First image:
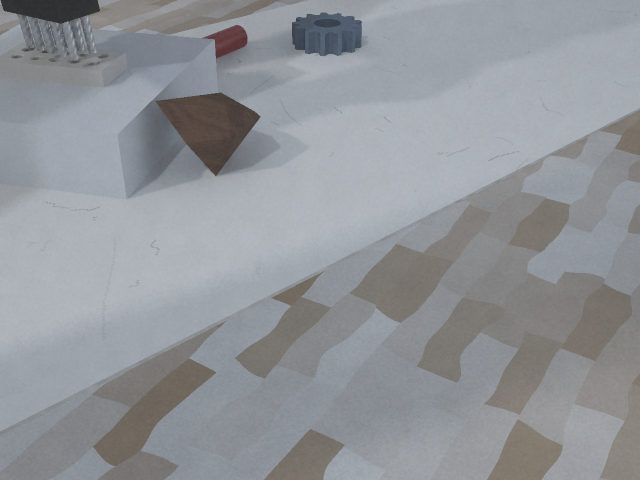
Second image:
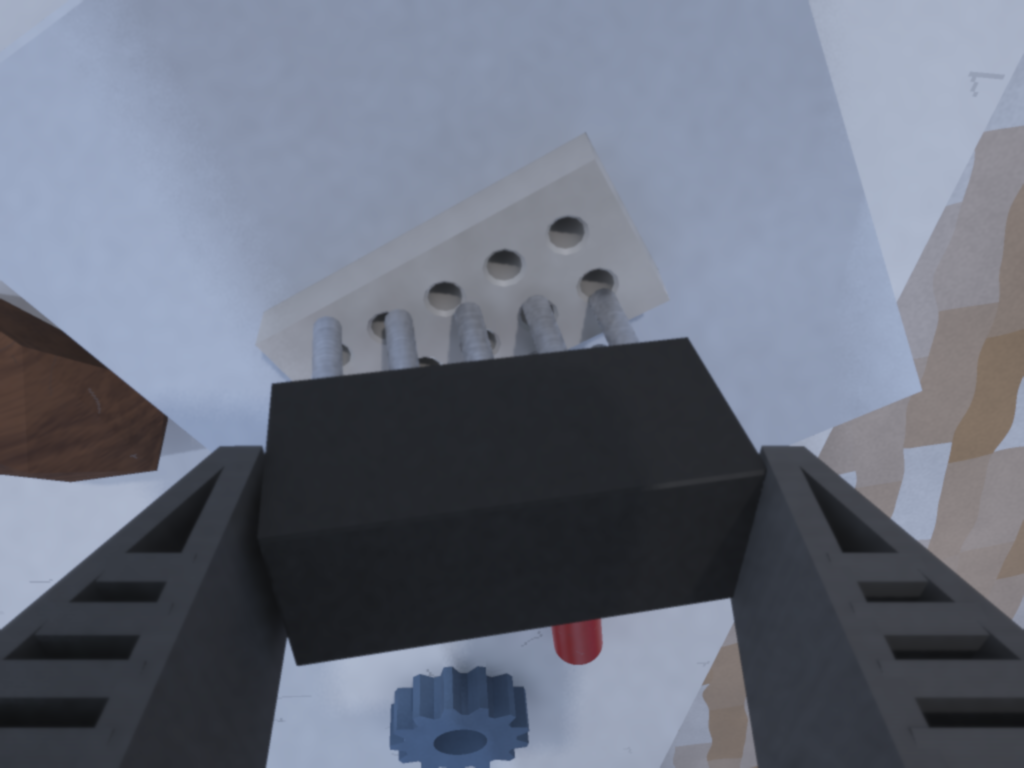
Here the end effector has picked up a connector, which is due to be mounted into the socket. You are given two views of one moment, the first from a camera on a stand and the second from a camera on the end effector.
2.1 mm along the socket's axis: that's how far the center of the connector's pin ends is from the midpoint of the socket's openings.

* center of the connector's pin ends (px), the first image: x=61, y=49
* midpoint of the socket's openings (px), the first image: x=60, y=56
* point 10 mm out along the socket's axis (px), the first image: x=55, y=30
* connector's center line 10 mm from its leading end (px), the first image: x=54, y=24
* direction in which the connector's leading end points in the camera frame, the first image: [0.09, 0.85, 0.52]
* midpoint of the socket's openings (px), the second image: x=463, y=322
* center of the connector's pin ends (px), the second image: x=469, y=341
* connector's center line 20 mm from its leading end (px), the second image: x=496, y=456
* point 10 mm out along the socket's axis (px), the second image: x=466, y=376
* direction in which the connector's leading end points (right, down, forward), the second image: [-0.17, -0.61, 0.77]
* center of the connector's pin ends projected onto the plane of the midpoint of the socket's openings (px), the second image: x=468, y=331
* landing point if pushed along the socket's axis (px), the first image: x=62, y=54
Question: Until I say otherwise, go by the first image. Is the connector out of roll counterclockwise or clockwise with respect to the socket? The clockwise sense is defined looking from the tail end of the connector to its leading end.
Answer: clockwise
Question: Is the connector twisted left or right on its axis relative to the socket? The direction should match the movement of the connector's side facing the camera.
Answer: left
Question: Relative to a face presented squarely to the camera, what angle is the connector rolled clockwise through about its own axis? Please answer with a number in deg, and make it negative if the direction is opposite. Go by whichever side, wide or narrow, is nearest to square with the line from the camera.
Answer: -28
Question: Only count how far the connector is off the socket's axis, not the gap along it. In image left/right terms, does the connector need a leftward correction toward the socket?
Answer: Yes
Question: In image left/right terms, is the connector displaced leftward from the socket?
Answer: No
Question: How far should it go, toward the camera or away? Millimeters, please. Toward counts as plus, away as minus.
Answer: +1.2 mm
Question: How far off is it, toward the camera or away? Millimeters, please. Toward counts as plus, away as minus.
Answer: -1.2 mm
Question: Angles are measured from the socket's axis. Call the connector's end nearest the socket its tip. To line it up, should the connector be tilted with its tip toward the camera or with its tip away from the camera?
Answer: Tilt it 4° with its tip away from the camera.
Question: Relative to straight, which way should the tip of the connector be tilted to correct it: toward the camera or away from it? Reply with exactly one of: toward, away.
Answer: away
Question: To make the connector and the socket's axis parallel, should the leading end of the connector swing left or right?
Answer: left
